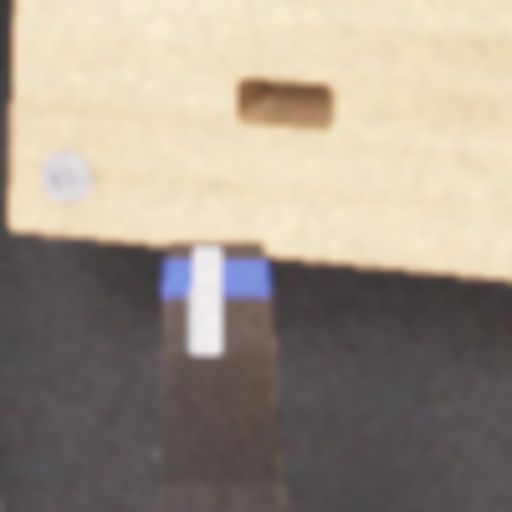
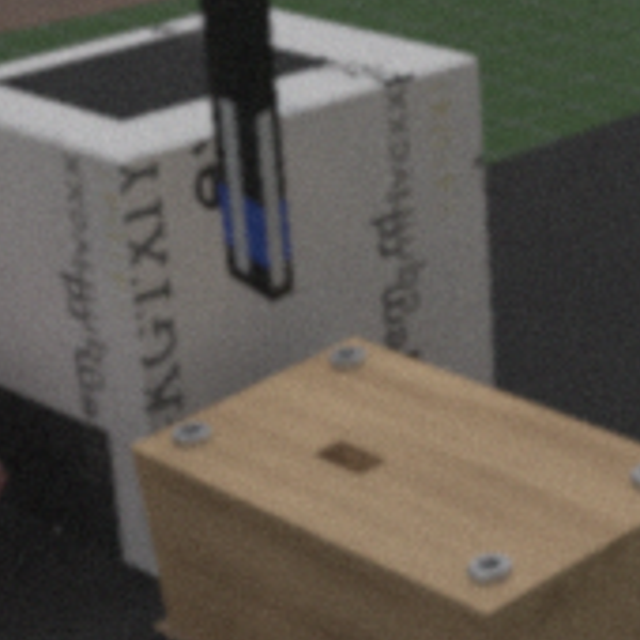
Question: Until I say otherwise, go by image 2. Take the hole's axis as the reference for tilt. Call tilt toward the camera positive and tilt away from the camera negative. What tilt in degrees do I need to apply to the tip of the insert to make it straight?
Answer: +12°
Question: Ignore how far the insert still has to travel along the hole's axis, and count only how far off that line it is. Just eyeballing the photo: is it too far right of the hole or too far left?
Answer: It's too far left.
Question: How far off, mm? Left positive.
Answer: 6.4 mm
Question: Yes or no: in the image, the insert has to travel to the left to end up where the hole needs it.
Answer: No
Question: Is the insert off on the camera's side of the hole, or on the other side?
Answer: the camera's side
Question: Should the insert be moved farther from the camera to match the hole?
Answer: Yes
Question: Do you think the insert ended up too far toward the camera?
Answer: Yes
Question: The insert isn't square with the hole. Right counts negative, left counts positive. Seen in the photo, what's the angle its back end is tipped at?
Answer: -4°
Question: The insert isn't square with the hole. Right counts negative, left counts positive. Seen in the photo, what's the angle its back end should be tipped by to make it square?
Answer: 4°
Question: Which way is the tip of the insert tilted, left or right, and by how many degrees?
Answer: Left, 4 degrees
